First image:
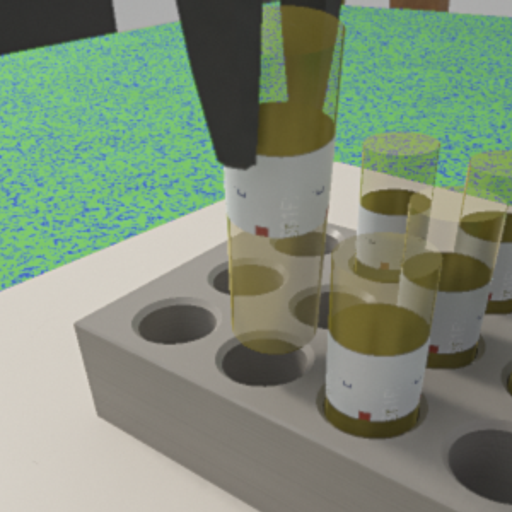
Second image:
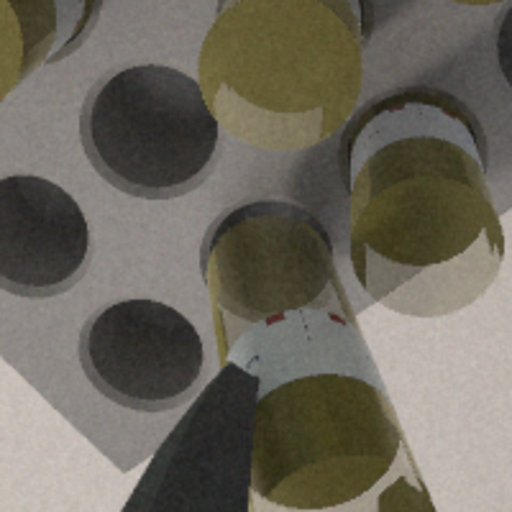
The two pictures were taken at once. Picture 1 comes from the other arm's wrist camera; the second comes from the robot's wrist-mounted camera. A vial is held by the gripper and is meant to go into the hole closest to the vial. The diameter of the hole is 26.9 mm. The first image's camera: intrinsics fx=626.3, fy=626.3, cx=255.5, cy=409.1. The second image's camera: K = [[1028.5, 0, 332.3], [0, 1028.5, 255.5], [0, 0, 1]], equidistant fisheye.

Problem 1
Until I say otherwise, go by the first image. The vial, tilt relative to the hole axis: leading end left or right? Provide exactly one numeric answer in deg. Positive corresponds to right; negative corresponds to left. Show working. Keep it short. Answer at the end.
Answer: Leading end at (274, 326)
50 mm back along its center line: (278, 170)
If it were straight, that would be at (270, 153)
The difference has a component of 6.7 px right
At about 4.13 px/mm, that's 6.7 / 4.13 = 1.6 mm
Its back end leans asin(1.6 / 50) = 2° that way, so its leading end points left
=> -2

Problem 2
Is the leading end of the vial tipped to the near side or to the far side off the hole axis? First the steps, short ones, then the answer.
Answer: If it were straight, the vial would be seen about 58° from end-on
It's seen about 47° from end-on
Its back end leans 58 - 47 = 11° to the near side, so its leading end points to the far side
=> Far side

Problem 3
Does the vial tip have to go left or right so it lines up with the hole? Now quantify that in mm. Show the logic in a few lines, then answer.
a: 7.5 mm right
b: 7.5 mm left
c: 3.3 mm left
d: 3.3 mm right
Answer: Leading end at (274, 326), hole at (264, 356)
Gap along the axis ≈ 10.8 mm
Pushed straight in, it lands at (275, 355)
Its miss has a component of 10.6 px right
Scale that way ≈ 3.23 px/mm
Offset = 10.6 / 3.23 = 3.3 mm
=> c
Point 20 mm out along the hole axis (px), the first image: (262, 299)
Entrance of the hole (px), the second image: (270, 262)
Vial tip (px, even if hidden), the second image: (268, 270)
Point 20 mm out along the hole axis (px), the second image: (263, 306)
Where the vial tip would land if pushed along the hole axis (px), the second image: (272, 248)
